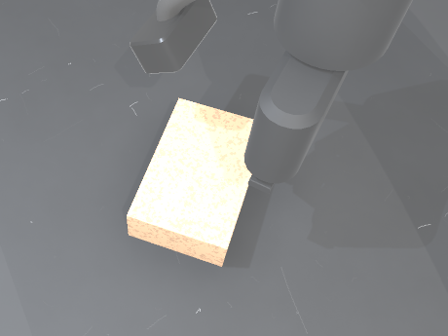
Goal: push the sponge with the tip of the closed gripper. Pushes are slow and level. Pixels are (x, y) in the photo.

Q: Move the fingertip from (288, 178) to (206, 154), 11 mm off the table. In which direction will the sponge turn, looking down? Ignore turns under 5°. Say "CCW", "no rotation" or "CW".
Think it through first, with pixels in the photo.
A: In the photo, it goes mostly left.
The center of mass is at (199, 178).
The push's line passes above the center of mass.
Pushing left, above the center of mass, turns it counterclockwise.
Answer: CCW
